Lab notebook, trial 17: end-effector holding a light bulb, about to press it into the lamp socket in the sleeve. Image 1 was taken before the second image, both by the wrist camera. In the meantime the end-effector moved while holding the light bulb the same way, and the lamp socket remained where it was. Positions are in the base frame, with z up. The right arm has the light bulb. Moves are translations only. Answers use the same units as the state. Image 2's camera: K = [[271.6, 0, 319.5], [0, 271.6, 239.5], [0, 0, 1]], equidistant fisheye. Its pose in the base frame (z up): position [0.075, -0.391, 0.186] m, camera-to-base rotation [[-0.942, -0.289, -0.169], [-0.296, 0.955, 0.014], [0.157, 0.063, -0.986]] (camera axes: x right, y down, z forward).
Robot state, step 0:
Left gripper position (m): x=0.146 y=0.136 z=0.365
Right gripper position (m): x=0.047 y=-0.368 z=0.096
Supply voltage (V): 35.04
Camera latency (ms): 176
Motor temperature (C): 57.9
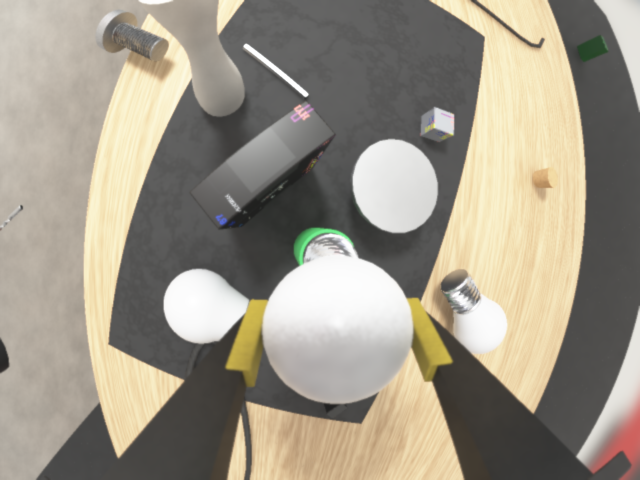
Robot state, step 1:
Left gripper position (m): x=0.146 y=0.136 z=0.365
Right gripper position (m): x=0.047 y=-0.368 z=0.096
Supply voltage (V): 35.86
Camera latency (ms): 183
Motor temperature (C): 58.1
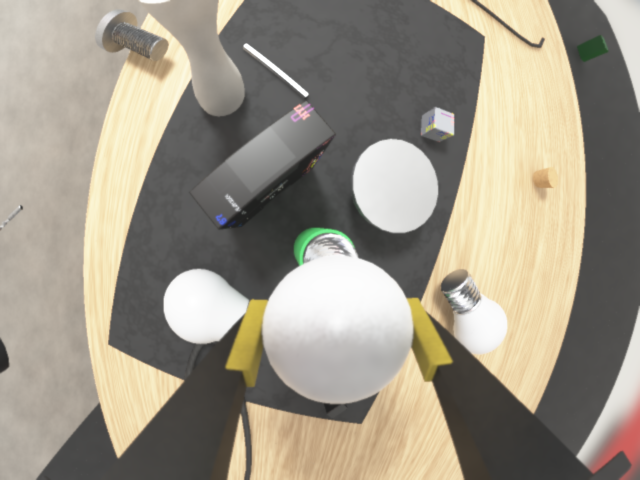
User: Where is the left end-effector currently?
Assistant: x=0.146 y=0.136 z=0.365
